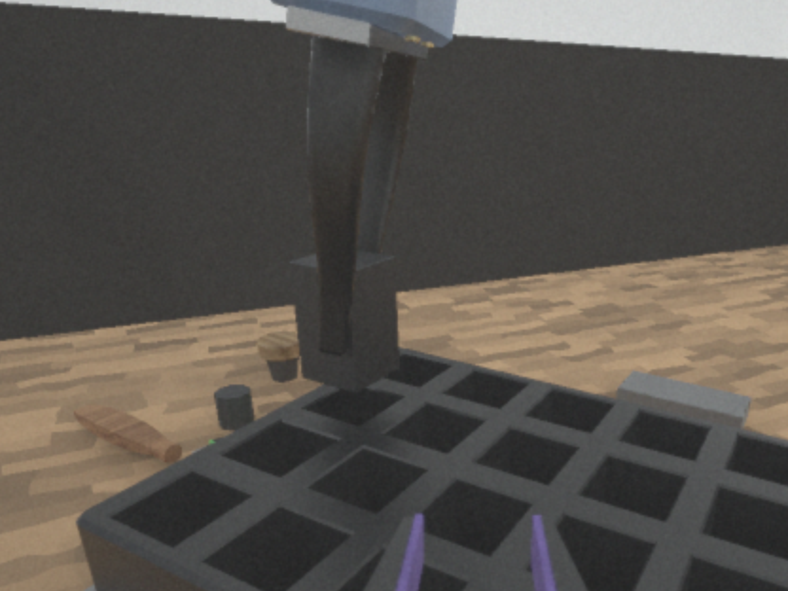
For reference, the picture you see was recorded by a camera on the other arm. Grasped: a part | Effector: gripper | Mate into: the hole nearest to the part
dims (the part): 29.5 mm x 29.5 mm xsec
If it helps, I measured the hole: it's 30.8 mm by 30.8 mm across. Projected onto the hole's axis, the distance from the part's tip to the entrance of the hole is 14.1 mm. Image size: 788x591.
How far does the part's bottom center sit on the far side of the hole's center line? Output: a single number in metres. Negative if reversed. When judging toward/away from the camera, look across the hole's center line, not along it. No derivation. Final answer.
0.000
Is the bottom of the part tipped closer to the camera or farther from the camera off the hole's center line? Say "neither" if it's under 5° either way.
neither
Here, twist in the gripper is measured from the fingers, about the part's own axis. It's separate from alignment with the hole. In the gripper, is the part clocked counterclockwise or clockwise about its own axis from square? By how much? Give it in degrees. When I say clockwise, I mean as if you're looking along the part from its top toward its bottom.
26° clockwise
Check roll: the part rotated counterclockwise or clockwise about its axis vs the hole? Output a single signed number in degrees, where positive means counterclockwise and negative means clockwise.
0
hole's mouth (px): [354, 402]
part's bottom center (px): [352, 373]
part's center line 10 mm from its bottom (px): [350, 352]
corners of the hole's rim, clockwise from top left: [303, 407], [350, 381], [403, 396], [358, 425]
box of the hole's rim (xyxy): [303, 381, 403, 425]
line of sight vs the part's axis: 66°
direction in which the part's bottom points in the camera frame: [-0.03, 0.92, 0.39]
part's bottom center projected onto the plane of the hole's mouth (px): [354, 402]
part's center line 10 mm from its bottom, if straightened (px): [350, 352]
